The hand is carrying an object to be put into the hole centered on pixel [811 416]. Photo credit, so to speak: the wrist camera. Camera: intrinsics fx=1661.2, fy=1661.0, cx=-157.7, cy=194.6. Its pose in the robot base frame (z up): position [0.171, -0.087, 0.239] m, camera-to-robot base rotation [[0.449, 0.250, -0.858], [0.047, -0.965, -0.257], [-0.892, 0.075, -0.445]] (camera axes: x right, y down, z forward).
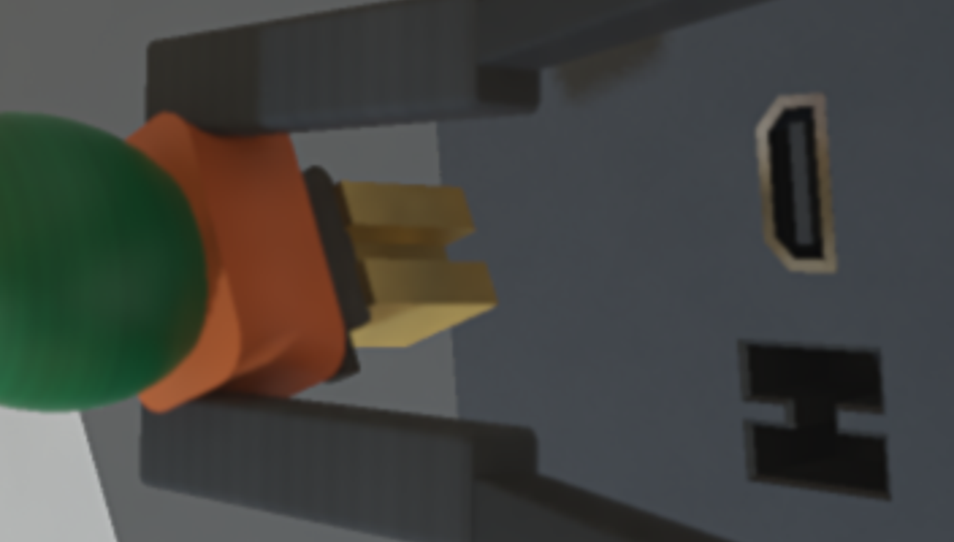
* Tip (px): (437, 268)
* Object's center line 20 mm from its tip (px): (279, 264)
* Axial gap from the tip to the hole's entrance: 24 mm
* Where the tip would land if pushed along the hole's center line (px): (604, 246)
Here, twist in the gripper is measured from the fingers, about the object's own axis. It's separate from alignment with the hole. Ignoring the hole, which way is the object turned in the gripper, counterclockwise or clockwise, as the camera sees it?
It's turned counterclockwise in the gripper.
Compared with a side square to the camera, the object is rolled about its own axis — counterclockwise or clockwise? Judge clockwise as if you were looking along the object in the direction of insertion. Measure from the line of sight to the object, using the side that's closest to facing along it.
Counterclockwise
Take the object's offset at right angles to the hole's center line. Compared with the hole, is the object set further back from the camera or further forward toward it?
Further back
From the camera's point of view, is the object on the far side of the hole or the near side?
The far side
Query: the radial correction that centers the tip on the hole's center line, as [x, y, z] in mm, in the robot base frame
[24.5, -9.4, 0.0]
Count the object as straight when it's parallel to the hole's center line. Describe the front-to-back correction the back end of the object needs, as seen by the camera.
Leaning away from the camera
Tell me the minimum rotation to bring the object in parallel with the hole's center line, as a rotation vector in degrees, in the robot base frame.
[6, 1, 0]
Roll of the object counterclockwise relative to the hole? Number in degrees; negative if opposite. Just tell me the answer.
22
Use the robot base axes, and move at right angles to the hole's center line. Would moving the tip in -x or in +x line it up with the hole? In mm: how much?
24 mm +x
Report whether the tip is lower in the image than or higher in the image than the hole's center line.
Higher
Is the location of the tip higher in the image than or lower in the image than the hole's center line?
Higher
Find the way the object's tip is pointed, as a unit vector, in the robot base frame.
[0.02, -0.11, -0.99]
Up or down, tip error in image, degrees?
Down 6°
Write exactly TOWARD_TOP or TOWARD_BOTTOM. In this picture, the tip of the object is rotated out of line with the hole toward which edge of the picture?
TOWARD_BOTTOM
